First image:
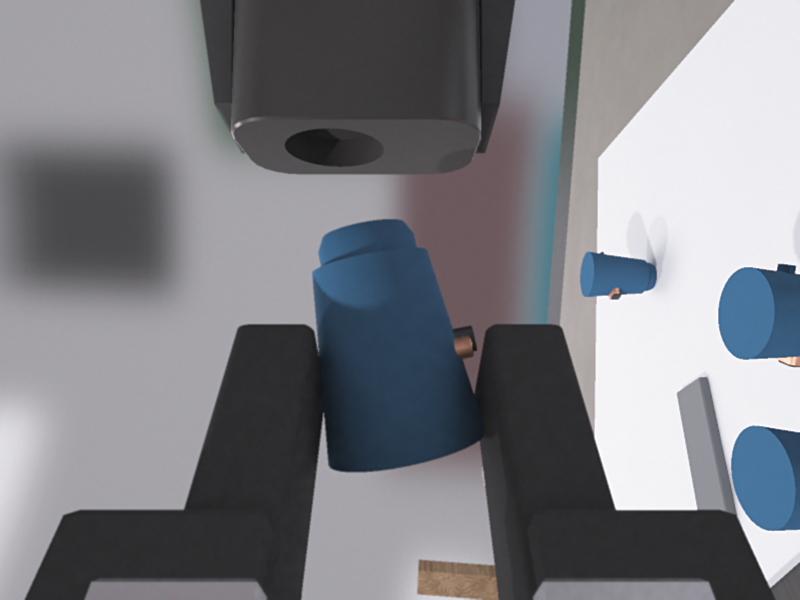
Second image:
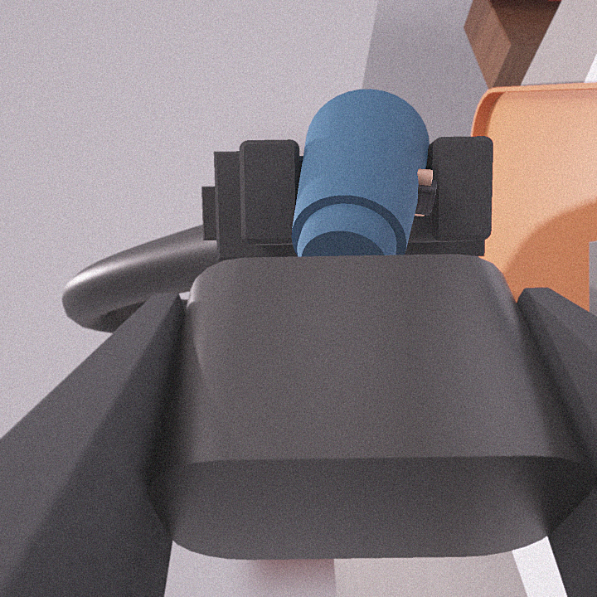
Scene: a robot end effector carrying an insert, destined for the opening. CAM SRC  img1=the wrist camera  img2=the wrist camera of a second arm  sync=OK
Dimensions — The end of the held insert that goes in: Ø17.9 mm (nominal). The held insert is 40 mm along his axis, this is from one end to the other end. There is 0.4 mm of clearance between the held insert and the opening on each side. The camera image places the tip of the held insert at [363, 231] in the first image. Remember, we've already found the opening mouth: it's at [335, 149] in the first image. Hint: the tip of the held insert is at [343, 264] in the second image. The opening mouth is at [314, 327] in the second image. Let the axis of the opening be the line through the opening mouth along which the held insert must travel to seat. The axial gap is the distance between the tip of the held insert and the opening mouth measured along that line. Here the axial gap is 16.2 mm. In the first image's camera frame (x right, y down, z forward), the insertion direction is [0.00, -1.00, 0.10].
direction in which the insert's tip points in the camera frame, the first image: [-0.20, -0.98, 0.06]
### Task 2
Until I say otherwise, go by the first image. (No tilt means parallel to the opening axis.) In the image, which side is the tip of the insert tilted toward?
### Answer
Left
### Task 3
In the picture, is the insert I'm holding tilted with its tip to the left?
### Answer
Yes
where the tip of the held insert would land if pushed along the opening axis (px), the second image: [351, 333]
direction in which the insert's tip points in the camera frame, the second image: [-0.19, 0.72, -0.67]
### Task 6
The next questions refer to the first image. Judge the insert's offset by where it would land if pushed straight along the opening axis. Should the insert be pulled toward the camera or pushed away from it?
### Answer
pushed
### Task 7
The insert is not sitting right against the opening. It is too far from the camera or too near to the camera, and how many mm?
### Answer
Too near to the camera, by 2.2 mm.
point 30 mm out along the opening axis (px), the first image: [333, 306]
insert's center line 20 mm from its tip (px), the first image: [385, 337]
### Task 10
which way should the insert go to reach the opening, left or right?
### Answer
left
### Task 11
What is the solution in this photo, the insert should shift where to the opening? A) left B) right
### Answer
A
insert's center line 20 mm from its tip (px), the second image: [356, 199]
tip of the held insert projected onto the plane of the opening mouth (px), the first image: [364, 146]
